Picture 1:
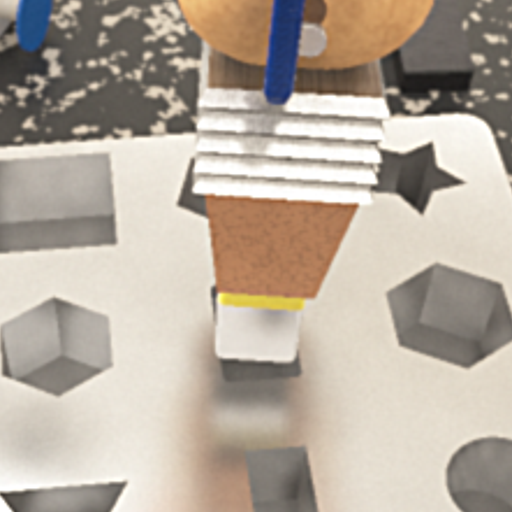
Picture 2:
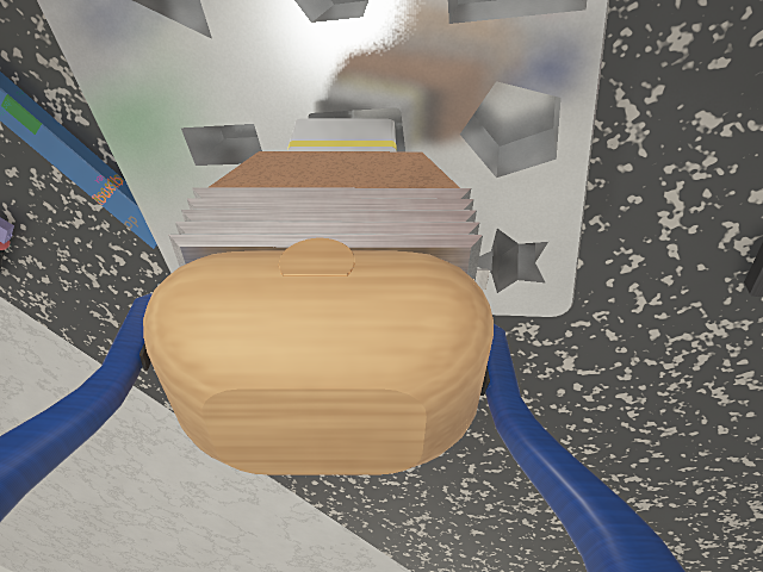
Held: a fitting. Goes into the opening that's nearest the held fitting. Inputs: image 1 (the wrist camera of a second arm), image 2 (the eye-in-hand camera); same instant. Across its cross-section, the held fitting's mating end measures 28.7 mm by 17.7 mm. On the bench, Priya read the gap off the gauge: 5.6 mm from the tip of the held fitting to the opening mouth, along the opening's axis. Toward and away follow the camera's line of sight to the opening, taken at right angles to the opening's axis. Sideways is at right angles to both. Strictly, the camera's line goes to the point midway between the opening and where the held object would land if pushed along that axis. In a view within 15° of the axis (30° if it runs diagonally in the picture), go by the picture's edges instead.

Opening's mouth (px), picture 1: (254, 329)
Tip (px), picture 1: (254, 321)
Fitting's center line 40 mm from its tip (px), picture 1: (274, 162)
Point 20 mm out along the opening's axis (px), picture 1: (260, 270)
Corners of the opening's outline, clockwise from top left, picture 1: (209, 285), (284, 279), (302, 376), (223, 382)
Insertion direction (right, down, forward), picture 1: [0.02, 0.53, 0.85]
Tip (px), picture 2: (346, 145)
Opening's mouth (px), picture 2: (357, 139)
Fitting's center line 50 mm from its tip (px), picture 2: (336, 248)
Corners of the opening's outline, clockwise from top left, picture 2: (307, 113), (400, 107), (407, 164), (319, 167)
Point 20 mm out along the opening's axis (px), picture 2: (340, 169)
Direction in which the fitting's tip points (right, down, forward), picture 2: [0.00, -0.67, 0.74]
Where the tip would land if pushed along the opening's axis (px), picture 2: (350, 137)
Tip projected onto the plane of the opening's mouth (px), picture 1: (253, 336)
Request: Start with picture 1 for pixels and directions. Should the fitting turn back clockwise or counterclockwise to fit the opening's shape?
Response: counterclockwise
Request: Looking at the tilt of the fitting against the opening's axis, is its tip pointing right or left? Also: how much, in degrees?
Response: Left, 1°
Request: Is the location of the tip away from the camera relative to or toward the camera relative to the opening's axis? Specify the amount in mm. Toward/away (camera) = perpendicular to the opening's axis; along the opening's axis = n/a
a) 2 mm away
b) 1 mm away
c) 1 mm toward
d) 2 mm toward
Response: d
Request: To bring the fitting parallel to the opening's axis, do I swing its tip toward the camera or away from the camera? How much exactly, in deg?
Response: Away, 12°
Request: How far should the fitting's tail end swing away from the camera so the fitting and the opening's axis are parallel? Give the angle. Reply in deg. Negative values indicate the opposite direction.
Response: -12
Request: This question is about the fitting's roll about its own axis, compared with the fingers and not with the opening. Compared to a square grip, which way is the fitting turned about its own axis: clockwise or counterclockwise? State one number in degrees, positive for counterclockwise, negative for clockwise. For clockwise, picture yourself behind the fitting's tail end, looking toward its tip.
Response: 7
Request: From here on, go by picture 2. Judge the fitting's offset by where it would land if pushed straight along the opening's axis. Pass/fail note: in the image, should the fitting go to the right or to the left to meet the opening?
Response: To the right
